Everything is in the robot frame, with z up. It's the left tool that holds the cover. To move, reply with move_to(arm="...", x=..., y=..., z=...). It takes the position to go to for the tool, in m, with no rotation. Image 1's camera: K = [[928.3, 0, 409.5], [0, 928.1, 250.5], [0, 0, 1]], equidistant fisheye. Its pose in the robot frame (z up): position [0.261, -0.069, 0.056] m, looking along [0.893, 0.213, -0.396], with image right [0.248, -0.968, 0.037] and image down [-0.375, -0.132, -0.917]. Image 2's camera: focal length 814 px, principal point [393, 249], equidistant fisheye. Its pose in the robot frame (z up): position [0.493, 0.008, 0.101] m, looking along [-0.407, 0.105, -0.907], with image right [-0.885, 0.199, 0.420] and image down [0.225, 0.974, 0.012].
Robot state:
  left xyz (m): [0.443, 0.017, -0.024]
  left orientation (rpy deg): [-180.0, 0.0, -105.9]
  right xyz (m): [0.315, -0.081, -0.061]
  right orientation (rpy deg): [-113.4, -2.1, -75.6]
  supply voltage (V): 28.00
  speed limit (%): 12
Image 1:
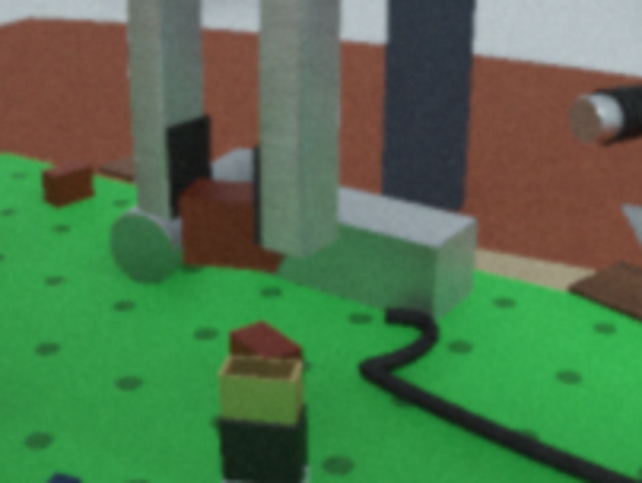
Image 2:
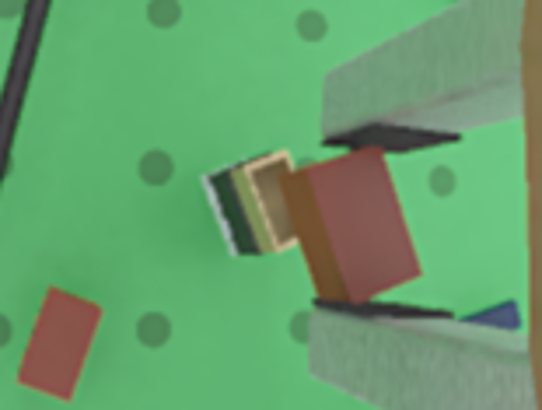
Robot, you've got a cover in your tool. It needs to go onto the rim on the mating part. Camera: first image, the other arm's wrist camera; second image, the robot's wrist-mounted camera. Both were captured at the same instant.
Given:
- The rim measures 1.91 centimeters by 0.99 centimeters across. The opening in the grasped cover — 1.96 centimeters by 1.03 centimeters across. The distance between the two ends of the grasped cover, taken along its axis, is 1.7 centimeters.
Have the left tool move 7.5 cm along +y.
move_to(arm="left", x=0.443, y=0.092, z=-0.024)
